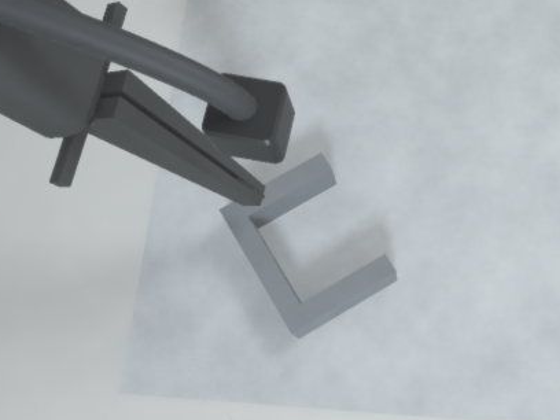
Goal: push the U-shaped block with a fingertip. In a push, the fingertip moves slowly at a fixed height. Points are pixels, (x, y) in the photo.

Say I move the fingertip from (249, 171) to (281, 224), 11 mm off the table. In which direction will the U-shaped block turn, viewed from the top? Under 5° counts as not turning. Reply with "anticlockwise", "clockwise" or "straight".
straight
